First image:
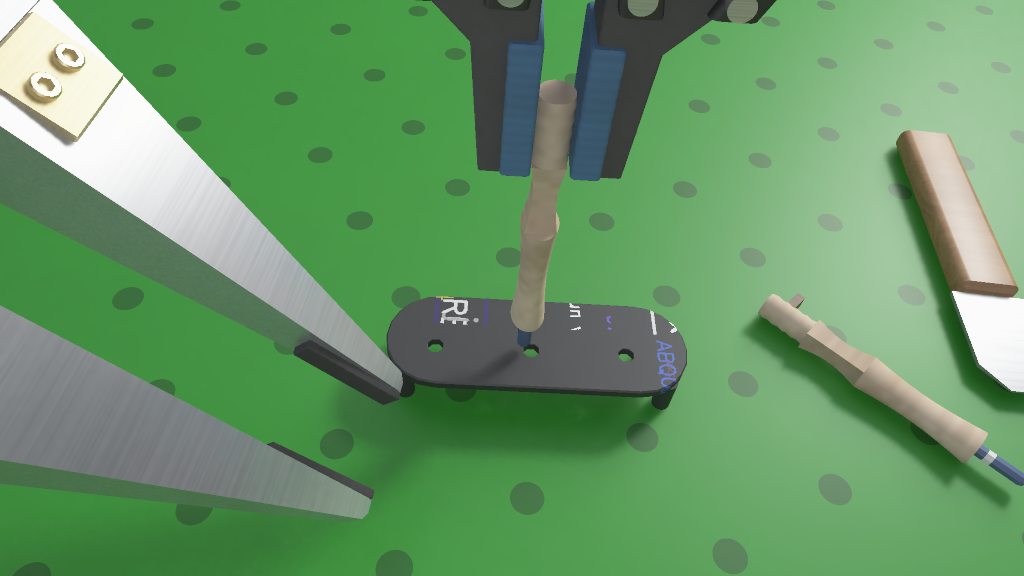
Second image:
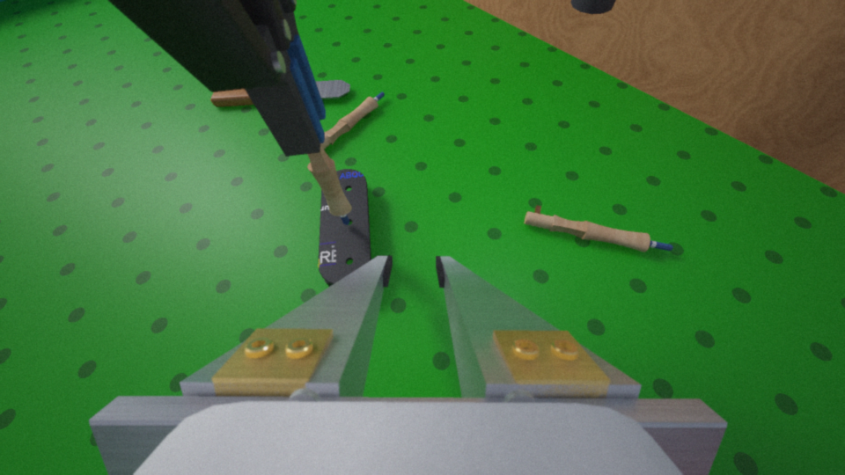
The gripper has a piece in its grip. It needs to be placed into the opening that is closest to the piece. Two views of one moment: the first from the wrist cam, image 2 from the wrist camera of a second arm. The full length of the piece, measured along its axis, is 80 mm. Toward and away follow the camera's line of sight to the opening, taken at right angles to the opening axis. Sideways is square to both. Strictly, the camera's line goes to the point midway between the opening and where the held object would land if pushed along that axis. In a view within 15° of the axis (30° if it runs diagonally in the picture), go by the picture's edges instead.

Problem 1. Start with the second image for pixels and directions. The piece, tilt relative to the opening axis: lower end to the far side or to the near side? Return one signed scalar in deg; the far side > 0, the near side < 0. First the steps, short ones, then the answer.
Lower end at (346, 223)
30 mm back along its center line: (331, 188)
If it were straight, that would be at (331, 188)
The difference has a component of 0.0 px to the far side
At about 1.55 px/mm, that's 0.0 / 1.55 = 0.0 mm
Its upper end leans asin(0.0 / 30) = 0° that way
=> 0
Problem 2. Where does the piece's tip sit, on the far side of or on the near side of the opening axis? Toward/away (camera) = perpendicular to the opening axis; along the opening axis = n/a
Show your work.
The second image: lower end at (346, 223), opening at (348, 222)
The first image: lower end at (523, 343), opening at (531, 350)
Let g be the gap along the axis, d the offset away from the second image's camera, and s the offset to the right in the second image
s ≈ -1.3 mm
In the second image it looks -0.3 mm out along the axis: 0.6 g + 0.8 d = -0.3
In the first image it looks -2.4 mm across the axis (right is positive): 0.9 d + 0.43 s = -2.4
Solving: g = 2.2 mm, d = -2.0 mm
=> near side
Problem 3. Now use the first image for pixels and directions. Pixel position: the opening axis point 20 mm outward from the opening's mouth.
(538, 304)
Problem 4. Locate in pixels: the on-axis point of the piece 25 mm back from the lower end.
(531, 283)
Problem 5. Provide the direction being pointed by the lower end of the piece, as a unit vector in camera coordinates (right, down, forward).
[-0.07, 0.63, 0.77]
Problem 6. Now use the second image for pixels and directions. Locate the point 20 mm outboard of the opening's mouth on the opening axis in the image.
(339, 200)
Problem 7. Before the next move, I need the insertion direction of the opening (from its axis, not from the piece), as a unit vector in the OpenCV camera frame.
[0.04, 0.49, 0.87]
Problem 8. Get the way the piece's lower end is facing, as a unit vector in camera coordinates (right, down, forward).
[0.04, 0.49, 0.87]
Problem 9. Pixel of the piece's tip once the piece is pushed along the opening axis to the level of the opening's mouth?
(347, 225)
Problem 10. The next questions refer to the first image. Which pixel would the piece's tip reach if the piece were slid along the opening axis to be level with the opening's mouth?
(522, 347)
